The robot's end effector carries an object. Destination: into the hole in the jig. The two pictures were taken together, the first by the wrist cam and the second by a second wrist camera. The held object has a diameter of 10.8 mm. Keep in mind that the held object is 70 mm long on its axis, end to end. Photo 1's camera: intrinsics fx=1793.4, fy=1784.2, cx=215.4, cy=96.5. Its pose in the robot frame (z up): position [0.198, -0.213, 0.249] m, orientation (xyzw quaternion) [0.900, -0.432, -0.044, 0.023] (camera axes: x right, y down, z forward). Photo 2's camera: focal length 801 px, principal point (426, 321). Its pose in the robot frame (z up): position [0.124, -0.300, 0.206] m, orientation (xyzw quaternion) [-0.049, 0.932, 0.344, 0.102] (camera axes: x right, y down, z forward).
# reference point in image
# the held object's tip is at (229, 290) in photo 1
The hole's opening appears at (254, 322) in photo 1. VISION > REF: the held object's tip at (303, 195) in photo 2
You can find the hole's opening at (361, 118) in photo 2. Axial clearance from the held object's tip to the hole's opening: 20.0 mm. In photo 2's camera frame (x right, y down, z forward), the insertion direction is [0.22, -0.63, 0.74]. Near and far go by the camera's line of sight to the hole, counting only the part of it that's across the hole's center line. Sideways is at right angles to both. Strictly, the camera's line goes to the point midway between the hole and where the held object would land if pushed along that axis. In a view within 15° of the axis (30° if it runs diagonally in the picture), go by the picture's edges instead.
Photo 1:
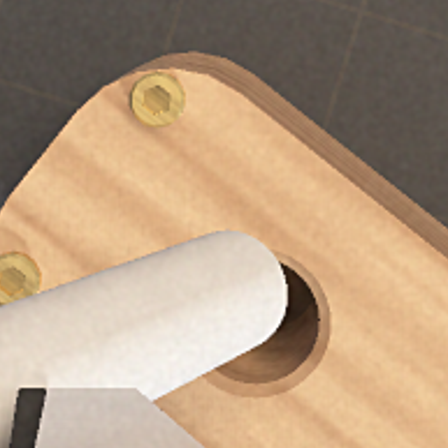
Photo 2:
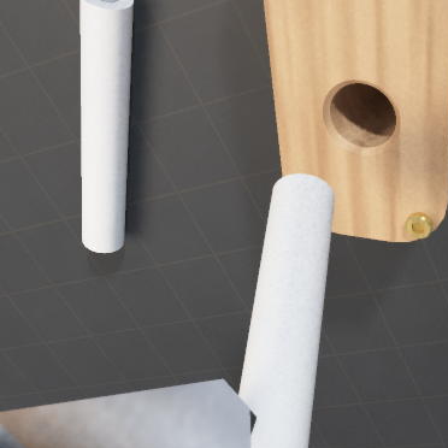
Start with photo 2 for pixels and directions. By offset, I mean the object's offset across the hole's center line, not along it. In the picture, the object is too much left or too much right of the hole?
Too much left
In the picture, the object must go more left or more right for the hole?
More right
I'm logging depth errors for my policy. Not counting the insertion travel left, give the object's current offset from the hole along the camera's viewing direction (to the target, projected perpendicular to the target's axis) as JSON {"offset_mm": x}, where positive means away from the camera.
{"offset_mm": 7.1}
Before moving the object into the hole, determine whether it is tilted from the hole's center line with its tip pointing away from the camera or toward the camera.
Toward
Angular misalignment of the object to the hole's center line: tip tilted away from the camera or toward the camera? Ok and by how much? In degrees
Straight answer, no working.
Toward, 7°
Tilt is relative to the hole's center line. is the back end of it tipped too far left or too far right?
right
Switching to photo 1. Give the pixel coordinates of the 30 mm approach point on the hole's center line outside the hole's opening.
(240, 396)
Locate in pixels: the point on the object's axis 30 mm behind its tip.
(70, 359)
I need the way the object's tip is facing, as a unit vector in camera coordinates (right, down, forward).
[0.39, -0.07, 0.92]
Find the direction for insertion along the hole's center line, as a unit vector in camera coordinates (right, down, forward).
[0.06, -0.08, 1.00]
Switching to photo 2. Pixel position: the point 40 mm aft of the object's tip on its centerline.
(276, 398)
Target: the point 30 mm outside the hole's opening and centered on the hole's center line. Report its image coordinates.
(307, 202)
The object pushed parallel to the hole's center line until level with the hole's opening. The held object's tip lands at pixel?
(339, 142)
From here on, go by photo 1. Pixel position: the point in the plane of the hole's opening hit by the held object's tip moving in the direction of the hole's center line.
(240, 253)
